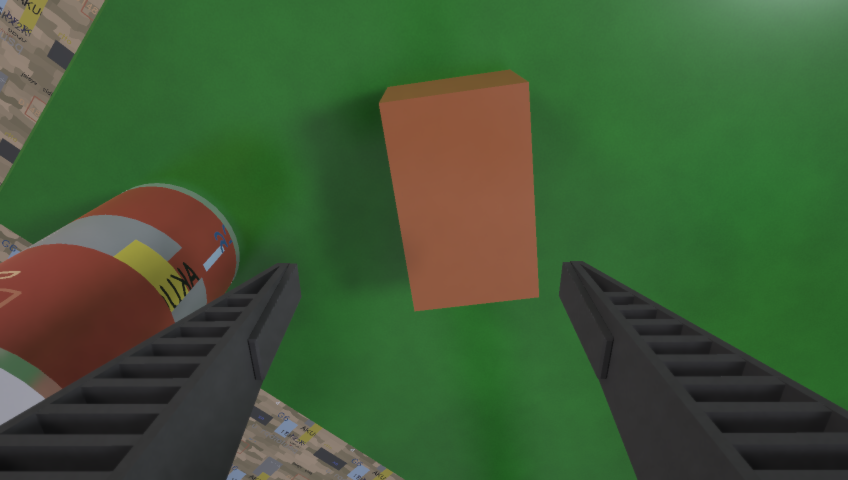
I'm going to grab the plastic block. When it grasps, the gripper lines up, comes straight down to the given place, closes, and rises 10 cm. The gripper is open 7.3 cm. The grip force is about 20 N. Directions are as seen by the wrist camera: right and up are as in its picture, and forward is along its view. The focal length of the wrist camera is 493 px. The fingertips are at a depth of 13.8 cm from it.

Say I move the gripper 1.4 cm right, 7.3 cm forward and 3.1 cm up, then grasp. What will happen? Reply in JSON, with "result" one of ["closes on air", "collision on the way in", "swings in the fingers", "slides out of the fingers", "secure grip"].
{"result": "secure grip"}

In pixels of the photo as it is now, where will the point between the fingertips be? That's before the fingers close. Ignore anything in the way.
(460, 192)

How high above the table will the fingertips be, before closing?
1.7 cm
